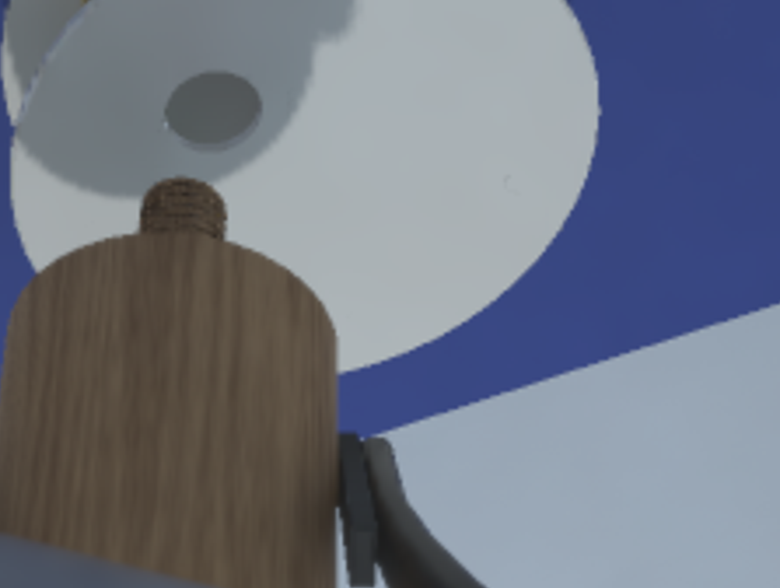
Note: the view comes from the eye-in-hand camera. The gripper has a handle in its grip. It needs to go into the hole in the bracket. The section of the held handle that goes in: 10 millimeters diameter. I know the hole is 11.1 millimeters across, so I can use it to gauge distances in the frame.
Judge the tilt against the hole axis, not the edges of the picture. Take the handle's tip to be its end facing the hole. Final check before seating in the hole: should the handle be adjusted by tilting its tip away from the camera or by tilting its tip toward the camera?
It should be adjusted by tilting its tip 1.5° toward the camera.
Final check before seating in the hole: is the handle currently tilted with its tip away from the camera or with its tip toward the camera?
It is tilted with its tip 1.5° away from the camera.
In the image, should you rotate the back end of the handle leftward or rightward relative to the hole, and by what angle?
Rightward, 9.5°
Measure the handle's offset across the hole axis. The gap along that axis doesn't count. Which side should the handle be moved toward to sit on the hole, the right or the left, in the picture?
right
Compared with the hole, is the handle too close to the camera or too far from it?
Too far
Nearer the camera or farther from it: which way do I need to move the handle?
Nearer the camera.
